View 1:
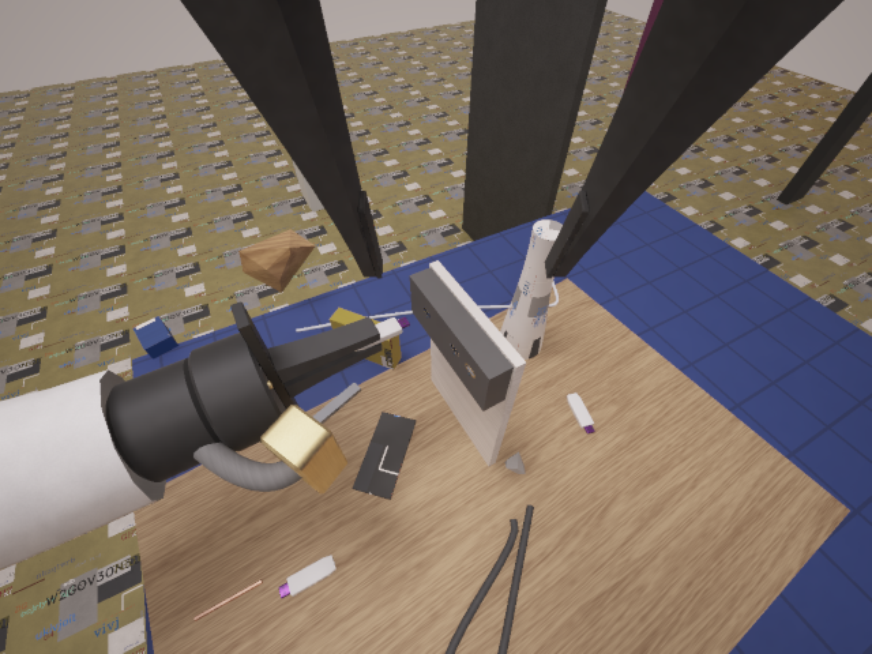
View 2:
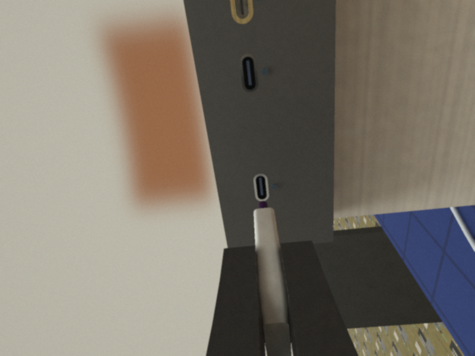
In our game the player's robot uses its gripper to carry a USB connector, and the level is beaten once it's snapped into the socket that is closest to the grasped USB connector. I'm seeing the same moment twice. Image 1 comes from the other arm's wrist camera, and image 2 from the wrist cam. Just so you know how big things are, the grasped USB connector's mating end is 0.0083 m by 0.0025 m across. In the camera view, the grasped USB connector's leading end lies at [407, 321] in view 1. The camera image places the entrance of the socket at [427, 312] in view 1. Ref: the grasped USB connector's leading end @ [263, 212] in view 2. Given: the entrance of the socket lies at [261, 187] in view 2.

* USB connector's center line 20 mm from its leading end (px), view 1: [380, 332]
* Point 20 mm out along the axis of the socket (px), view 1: [401, 323]
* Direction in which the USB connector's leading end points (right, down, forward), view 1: [0.87, -0.38, 0.32]
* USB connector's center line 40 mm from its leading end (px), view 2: [277, 339]
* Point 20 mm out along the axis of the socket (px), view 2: [265, 222]
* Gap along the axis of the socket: 15.2 mm
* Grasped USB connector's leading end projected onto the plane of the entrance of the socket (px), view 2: [261, 187]
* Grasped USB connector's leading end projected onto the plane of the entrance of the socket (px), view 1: [427, 312]
